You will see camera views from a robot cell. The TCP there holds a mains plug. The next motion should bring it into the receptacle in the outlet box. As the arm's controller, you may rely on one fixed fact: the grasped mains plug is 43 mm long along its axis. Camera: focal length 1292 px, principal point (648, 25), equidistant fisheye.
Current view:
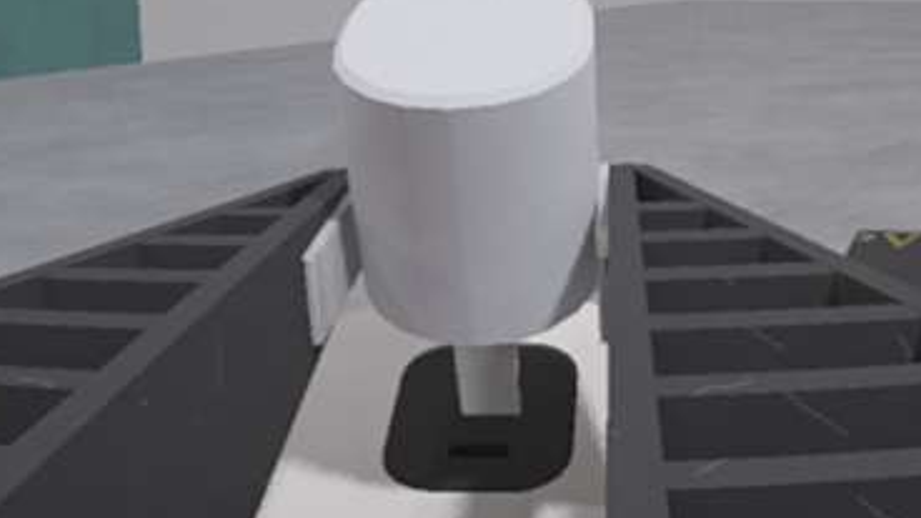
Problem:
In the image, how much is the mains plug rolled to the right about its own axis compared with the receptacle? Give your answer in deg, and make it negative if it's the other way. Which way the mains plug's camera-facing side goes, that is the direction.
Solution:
2

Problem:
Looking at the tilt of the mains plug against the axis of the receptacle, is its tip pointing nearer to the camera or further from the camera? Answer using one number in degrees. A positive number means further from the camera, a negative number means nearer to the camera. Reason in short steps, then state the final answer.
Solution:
Tip at (495, 374)
30 mm back along its center line: (474, 145)
If it were straight, that would be at (467, 142)
The difference has a component of 4.2 px nearer to the camera
At about 4.78 px/mm, that's 4.2 / 4.78 = 0.9 mm
Its rear end leans asin(0.9 / 30) = 2° that way, so its tip points further from the camera
So: 2

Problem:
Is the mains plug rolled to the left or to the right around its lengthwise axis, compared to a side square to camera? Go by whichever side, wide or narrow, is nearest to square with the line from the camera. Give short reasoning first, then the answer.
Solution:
Across its tip, its midline runs from (468, 374) to (523, 374)
Square to the camera, that would run from (468, 376) to (523, 371)
So it's rolled about 7° to the left
So: left

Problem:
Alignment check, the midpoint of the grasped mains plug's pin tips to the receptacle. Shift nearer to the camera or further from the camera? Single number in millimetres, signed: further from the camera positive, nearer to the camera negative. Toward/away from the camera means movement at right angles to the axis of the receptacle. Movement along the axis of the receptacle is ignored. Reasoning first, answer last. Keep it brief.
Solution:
Tip at (495, 374), receptacle at (483, 412)
Gap along the axis ≈ 7.4 mm
Pushed straight in, it lands at (502, 423)
Its miss has a component of 13.2 px nearer to the camera
Scale that way ≈ 5.55 px/mm
Offset = 13.2 / 5.55 = 2.4 mm
So: 2.4

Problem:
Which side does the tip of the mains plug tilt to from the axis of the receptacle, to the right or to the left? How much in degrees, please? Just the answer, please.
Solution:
1° left

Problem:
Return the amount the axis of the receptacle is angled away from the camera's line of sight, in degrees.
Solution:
50

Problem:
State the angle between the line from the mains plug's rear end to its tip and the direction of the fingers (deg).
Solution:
74

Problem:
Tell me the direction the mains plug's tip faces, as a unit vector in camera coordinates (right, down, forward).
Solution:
[0.01, 0.90, 0.43]

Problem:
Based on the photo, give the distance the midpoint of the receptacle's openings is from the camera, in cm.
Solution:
15.3 cm
